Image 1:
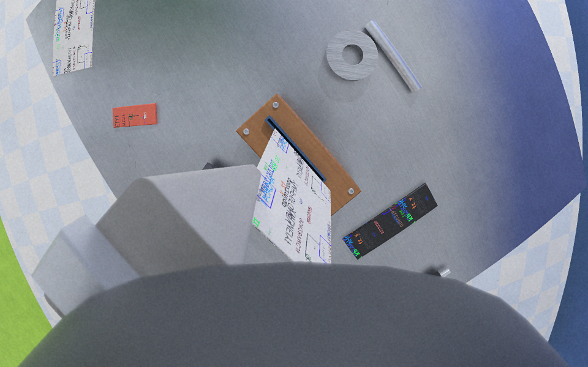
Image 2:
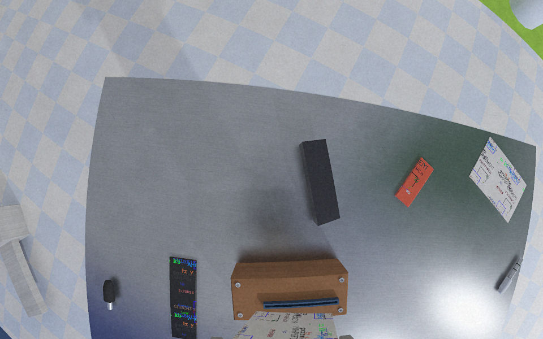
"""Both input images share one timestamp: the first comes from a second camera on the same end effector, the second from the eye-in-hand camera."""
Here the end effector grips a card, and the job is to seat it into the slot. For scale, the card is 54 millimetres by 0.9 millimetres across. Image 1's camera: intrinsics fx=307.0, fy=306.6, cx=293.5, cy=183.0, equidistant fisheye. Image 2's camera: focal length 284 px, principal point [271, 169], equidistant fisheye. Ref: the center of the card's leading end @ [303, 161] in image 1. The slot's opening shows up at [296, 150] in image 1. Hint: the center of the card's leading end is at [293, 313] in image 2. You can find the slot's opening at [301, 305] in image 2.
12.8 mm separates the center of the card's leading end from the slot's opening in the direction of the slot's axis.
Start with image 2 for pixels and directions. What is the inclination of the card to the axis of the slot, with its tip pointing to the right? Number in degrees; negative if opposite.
+6
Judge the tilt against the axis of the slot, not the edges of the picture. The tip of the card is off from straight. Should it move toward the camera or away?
toward
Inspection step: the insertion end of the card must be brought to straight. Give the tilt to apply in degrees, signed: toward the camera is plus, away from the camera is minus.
15°
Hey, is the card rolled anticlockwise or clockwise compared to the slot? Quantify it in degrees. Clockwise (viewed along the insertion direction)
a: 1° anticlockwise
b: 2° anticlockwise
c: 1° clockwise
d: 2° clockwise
d
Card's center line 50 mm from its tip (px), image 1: [296, 205]
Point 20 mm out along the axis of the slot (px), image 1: [295, 155]
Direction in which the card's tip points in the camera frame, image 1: [0.09, -0.49, 0.87]
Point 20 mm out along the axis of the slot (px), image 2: [304, 317]
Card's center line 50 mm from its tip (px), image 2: [287, 336]
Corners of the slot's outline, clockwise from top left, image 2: [265, 305], [336, 301], [336, 303], [265, 307]
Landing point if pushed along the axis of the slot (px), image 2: [292, 305]
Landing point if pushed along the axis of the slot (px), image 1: [303, 157]
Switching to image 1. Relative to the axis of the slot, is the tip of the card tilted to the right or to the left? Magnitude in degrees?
Right, 5°
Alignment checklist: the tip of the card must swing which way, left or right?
left
